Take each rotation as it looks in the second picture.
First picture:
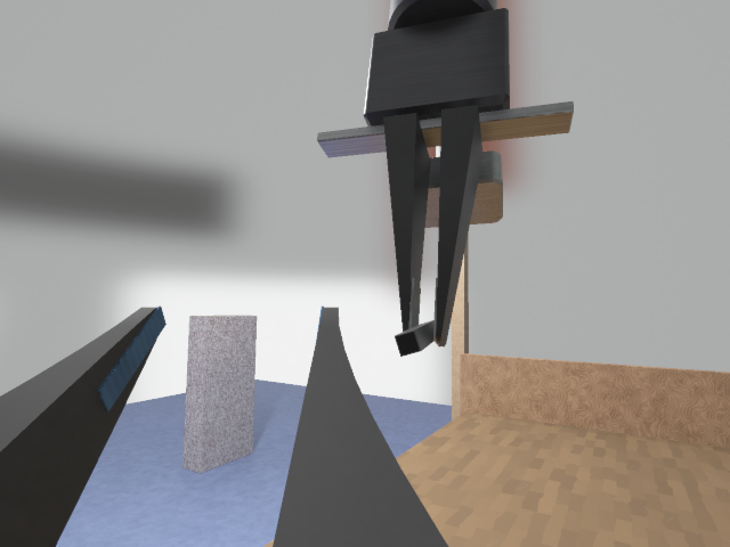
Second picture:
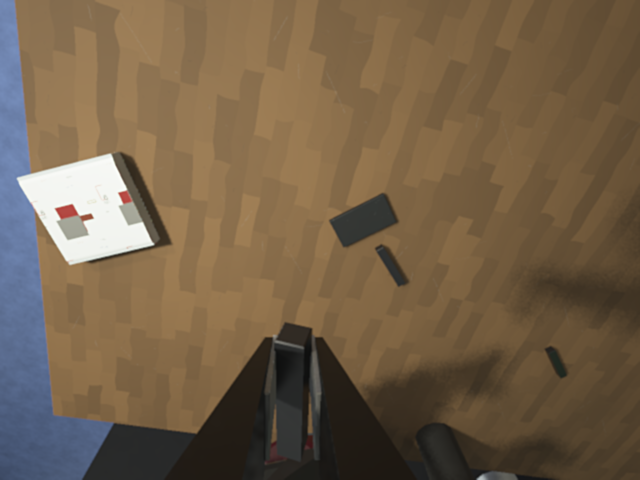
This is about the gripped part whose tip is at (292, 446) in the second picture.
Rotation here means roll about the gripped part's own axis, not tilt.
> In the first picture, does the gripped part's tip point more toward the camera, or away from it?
Toward
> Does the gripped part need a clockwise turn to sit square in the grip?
No
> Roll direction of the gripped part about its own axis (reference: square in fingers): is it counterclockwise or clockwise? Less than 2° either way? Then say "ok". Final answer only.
Clockwise
